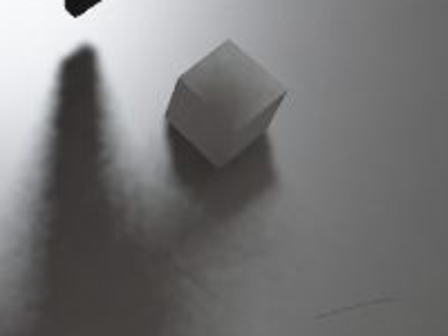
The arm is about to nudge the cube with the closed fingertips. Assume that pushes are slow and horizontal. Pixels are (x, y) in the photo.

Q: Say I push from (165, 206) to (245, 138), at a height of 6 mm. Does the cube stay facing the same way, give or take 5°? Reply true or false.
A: false
